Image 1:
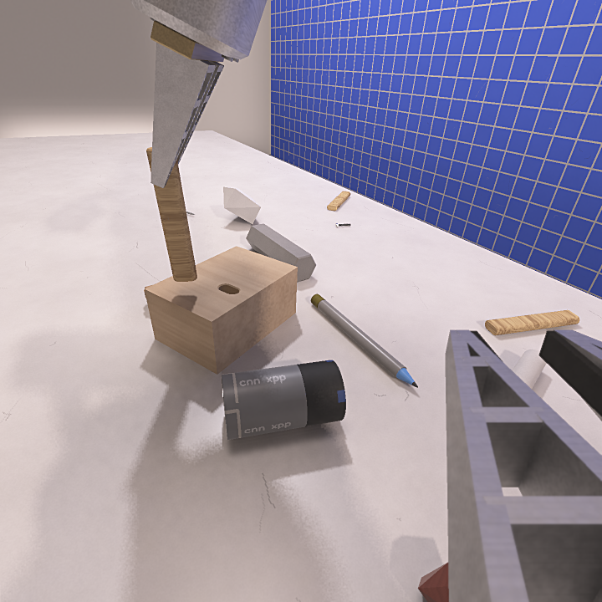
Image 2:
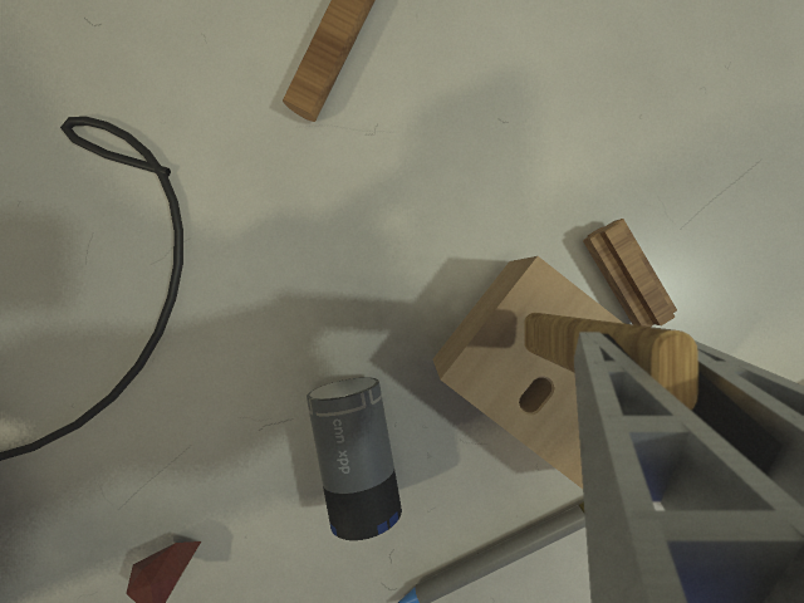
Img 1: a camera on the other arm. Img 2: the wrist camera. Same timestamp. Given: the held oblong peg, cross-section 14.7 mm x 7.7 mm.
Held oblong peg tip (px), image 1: (185,279)
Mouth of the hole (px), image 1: (228,288)
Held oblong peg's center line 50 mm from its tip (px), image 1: (170,201)
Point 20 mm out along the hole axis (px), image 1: (226,261)
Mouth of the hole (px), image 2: (536,395)
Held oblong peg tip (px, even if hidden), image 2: (534,332)
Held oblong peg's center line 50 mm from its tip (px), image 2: (599,351)
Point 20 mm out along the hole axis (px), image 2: (555,412)
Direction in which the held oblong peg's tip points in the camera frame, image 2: [0.02, -0.01, 1.00]
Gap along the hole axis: 9.5 mm
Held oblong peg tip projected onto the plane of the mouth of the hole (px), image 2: (526,329)
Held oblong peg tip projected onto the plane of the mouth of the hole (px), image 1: (187,292)
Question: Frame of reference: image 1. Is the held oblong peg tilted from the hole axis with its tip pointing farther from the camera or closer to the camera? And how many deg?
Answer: Farther, 1°
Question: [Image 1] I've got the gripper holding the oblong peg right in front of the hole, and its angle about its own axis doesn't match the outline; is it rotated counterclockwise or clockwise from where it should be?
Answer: It's rotated 38° counterclockwise from where it should be.
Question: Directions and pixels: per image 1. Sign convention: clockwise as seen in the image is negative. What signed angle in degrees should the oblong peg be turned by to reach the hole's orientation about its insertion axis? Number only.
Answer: -38
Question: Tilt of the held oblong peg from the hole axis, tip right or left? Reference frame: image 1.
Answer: Right
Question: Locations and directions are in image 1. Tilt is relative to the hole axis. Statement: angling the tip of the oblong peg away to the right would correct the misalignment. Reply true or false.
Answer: false
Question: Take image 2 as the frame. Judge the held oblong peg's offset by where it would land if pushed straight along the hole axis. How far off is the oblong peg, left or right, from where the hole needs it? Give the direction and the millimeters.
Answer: 4.2 mm left
